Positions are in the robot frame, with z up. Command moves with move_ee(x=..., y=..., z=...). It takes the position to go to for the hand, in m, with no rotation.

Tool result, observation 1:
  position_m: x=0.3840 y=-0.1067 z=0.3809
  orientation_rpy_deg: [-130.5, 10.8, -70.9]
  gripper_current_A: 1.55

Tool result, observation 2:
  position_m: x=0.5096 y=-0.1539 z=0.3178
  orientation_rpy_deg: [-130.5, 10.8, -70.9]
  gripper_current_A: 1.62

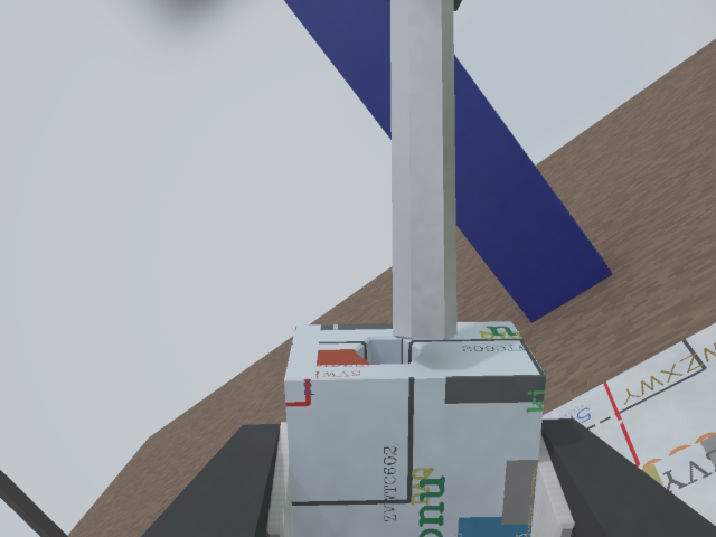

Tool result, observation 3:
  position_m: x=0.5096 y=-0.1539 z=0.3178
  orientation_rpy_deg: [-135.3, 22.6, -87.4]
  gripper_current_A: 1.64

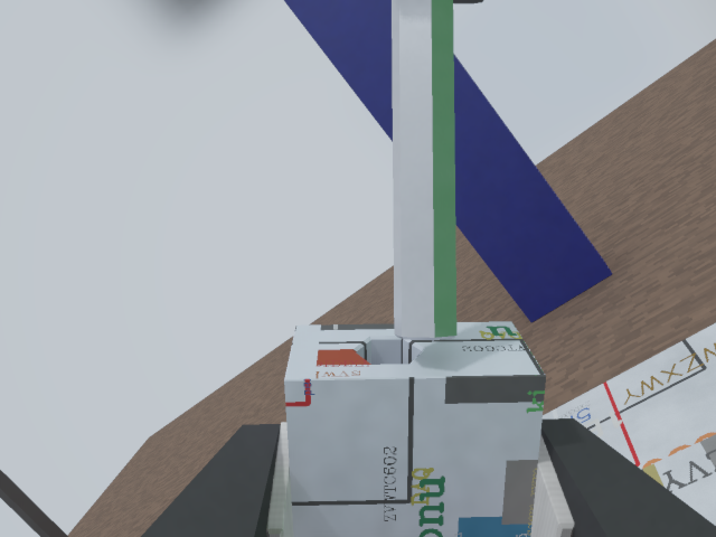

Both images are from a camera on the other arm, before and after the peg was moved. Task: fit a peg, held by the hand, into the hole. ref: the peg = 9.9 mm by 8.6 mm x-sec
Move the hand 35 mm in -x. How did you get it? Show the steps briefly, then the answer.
Now at x=0.5096 y=-0.1539 z=0.3178
Move by x=-0.0350 y=0.0000 z=0.0000
x: 0.5096 - 0.0350 = 0.4746
y: -0.1539 + 0.0000 = -0.1539
z: 0.3178 + 0.0000 = 0.3178
Answer: move_ee(x=0.4746, y=-0.1539, z=0.3178)
